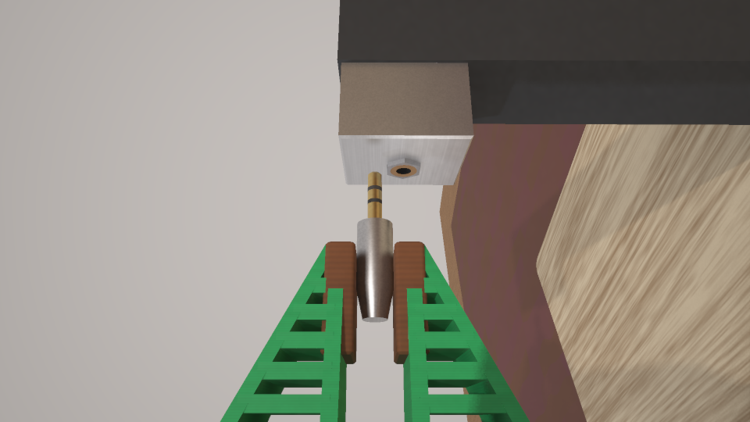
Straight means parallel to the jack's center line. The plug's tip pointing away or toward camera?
away
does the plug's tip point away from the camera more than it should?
yes
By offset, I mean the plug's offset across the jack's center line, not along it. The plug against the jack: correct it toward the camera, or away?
away
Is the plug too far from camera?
No
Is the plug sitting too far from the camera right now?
No
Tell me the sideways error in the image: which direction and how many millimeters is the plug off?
Left, 7.5 mm
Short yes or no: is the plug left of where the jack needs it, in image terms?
Yes
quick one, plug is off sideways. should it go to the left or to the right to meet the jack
to the right
